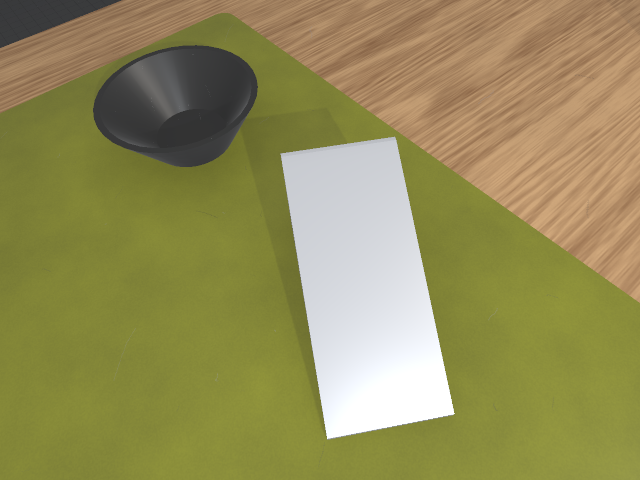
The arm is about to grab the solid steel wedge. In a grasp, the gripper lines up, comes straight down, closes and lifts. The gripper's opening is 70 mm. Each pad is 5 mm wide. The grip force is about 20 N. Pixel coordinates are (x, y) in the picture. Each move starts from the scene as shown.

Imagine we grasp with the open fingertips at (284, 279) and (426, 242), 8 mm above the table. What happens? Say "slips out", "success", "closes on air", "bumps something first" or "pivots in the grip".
success

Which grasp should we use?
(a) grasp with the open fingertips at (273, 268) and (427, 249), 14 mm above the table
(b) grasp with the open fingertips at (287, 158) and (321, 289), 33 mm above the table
(a)
